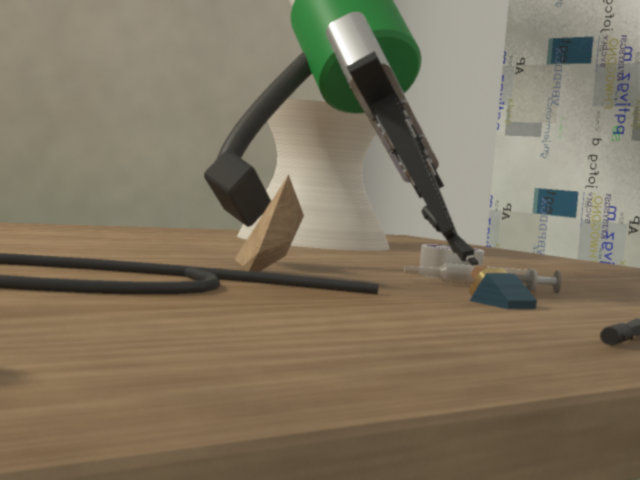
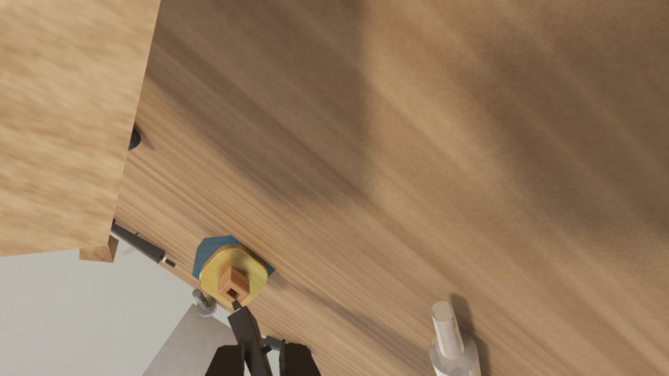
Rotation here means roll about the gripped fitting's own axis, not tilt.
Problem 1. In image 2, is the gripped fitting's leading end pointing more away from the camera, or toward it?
away
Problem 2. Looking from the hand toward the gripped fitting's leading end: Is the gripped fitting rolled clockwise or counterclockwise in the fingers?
counterclockwise
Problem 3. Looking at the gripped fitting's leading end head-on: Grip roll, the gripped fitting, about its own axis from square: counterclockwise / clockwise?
clockwise
